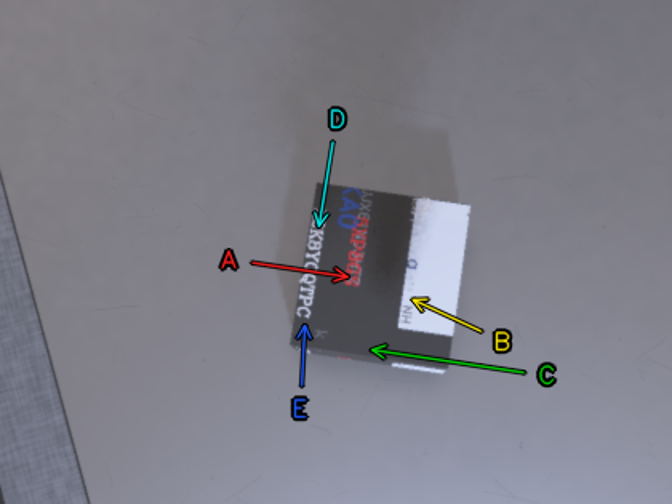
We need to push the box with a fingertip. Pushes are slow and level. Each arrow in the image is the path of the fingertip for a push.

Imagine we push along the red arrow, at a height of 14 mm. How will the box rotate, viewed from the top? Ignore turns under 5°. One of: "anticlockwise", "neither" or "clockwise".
neither
